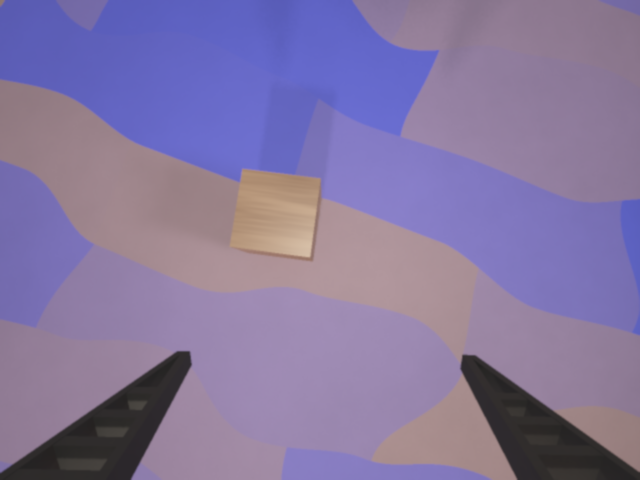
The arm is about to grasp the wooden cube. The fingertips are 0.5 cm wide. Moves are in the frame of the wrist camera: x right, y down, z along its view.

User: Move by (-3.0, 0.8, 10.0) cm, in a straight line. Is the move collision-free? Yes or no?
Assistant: No

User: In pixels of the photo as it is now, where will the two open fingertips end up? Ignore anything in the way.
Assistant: (204, 312) and (338, 314)

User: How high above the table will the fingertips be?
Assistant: -1.8 cm

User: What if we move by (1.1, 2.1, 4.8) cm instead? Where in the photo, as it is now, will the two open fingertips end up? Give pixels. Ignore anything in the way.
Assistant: (259, 367) and (441, 370)

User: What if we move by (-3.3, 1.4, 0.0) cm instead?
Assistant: (77, 406) and (345, 410)

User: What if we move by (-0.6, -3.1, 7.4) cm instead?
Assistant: (233, 246) and (387, 248)

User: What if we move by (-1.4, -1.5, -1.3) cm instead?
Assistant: (116, 317) and (425, 321)

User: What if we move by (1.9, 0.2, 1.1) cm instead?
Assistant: (263, 353) and (507, 357)

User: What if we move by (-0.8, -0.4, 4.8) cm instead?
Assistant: (214, 309) and (396, 311)

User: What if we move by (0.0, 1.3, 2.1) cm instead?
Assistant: (213, 373) and (436, 376)

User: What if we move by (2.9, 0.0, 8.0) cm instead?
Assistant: (304, 305) and (453, 306)
